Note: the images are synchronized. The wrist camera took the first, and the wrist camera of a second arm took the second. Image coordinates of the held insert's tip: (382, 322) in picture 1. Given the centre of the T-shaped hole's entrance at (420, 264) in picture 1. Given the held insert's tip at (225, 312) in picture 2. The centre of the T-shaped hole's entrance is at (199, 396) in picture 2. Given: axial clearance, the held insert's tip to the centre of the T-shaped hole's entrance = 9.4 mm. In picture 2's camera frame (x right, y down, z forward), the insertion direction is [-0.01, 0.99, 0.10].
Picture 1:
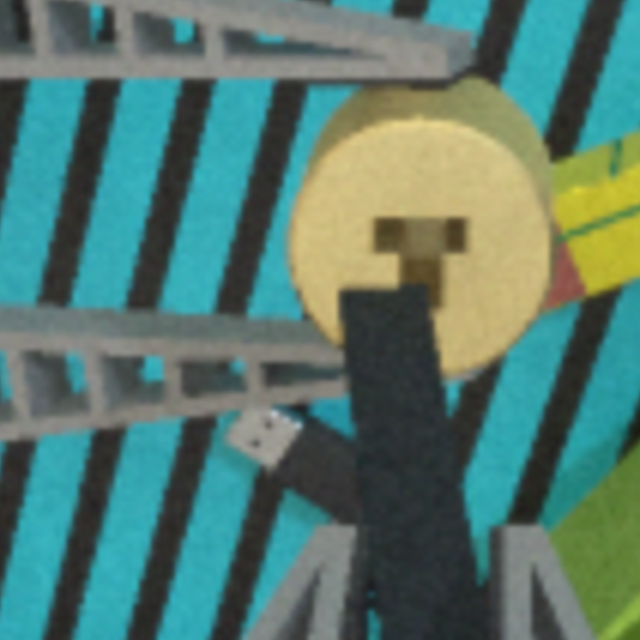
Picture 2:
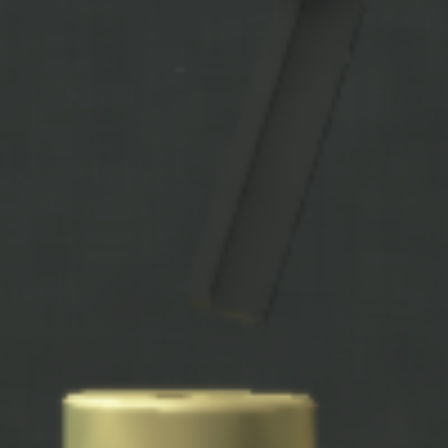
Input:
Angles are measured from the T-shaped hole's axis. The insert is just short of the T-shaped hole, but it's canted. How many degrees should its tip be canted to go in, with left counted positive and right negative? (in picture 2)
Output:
-17°
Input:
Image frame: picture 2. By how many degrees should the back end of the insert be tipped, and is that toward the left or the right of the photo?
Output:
17°, toward the left.
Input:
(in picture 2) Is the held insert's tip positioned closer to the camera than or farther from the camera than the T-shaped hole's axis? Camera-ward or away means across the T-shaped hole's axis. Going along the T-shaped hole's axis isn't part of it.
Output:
closer
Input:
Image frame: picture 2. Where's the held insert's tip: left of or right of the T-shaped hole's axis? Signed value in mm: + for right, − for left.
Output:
+3
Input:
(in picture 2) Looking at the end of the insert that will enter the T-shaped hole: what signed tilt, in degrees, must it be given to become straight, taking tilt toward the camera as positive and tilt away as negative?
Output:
-7°
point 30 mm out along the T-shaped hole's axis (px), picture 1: (407, 366)
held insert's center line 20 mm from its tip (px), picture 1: (401, 446)
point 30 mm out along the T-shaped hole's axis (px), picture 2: (203, 125)
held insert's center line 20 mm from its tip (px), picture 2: (280, 138)
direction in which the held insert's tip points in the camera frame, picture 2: [-0.30, 0.95, -0.01]
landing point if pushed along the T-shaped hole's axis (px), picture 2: (224, 398)
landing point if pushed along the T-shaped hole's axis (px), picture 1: (387, 292)
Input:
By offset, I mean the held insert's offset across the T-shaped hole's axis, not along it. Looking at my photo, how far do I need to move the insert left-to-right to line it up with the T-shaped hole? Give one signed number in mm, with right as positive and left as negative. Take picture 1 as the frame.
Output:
+3 mm
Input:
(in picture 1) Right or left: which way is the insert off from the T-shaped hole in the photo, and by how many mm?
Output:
Left, 3 mm
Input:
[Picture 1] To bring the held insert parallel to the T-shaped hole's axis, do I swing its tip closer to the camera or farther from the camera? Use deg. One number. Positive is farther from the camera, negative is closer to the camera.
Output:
+15
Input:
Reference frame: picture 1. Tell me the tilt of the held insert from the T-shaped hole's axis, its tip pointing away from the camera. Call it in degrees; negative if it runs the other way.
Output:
-15
